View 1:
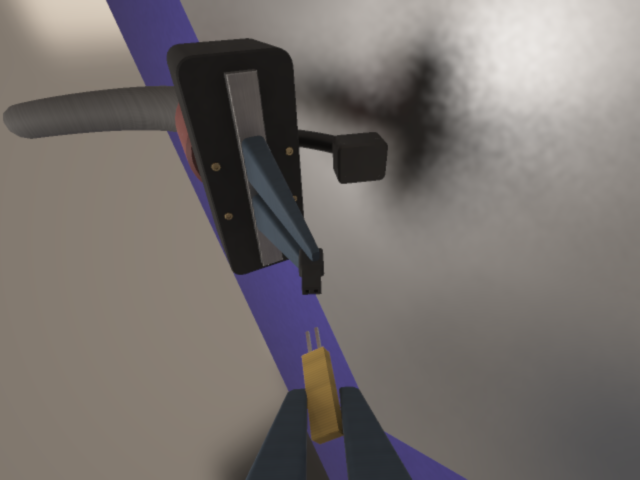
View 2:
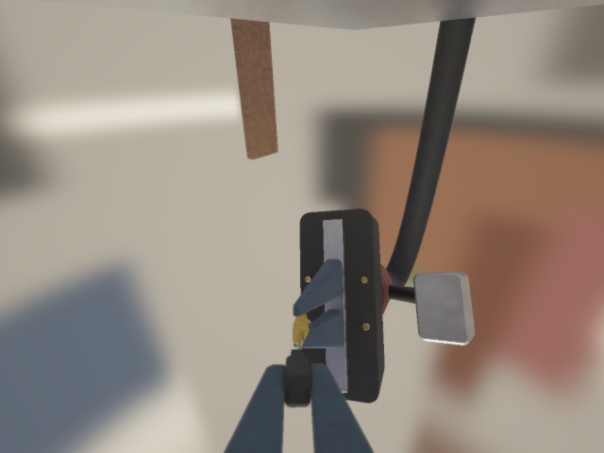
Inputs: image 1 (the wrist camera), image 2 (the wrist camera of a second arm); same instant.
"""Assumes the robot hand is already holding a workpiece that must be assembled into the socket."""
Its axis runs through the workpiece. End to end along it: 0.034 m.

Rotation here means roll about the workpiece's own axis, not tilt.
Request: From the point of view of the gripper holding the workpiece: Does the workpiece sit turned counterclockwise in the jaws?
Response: Yes
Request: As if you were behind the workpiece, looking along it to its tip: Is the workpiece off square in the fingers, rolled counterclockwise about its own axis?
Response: Yes
